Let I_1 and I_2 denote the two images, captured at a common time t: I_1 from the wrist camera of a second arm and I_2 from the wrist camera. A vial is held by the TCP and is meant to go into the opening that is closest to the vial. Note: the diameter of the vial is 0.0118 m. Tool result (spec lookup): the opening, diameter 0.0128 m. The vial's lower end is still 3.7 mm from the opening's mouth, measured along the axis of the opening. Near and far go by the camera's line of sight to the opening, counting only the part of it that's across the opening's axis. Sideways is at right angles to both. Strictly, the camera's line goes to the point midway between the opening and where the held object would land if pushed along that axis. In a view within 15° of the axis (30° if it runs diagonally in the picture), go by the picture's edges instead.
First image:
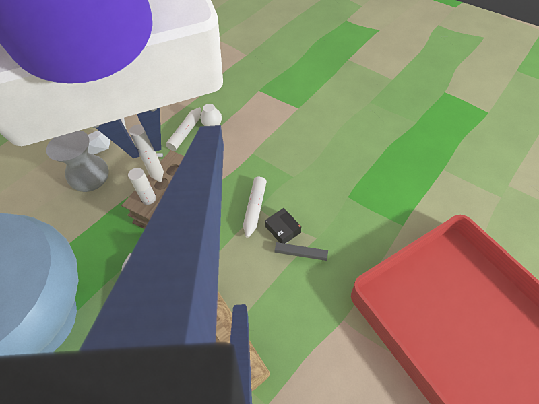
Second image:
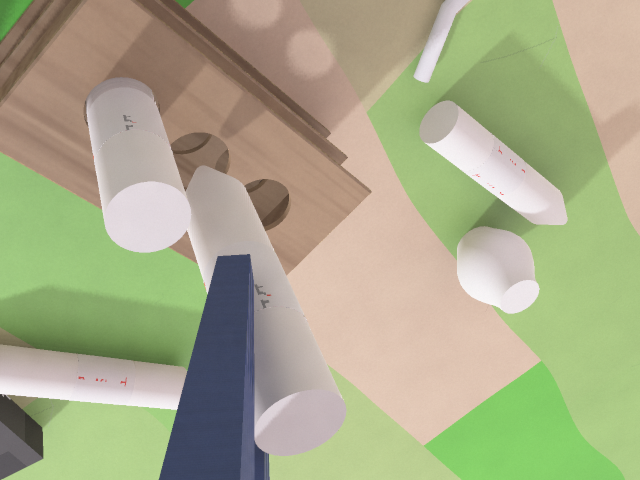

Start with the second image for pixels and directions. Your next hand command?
It's lined up and straight, so guide it straight in.
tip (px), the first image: x=160, y=180
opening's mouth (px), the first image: x=161, y=183
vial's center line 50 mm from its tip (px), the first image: x=141, y=139
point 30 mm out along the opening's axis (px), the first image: x=150, y=160
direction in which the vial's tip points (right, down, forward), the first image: [0.04, 0.57, 0.82]
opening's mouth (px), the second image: x=197, y=162
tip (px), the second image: x=202, y=172
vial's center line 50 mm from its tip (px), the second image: x=278, y=366
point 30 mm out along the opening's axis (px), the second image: x=233, y=259
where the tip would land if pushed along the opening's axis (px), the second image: x=199, y=162
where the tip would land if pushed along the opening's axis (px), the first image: x=161, y=183
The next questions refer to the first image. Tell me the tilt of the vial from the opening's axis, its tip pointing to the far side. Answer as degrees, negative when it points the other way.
0
